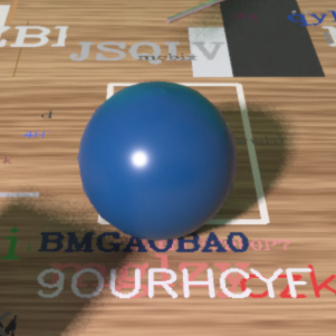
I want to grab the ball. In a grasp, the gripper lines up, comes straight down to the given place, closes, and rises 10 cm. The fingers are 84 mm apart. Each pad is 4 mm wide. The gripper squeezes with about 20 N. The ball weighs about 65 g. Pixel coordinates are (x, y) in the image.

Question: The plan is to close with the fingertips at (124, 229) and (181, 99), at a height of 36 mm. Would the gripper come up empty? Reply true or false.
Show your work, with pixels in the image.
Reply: Way in: clear.
The fingers overlap it by 23 mm from their tips.
Width at the pads: 57 mm
Once gripped, the pads press on it about 10° from head-on.
Weight: about 65 g
Center of mass: (157, 160), 1 mm horizontally from the middle of where it's gripped
The pads can hold that.
Answer: false
